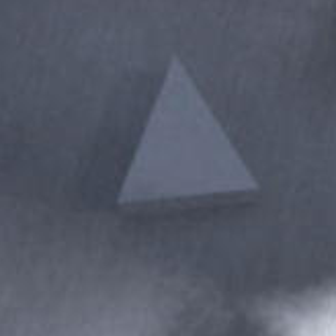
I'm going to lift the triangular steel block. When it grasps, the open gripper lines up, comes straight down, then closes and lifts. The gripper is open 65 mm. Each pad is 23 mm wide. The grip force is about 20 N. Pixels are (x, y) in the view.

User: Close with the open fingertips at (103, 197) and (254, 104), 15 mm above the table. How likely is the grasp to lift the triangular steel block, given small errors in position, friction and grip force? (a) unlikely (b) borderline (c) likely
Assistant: c
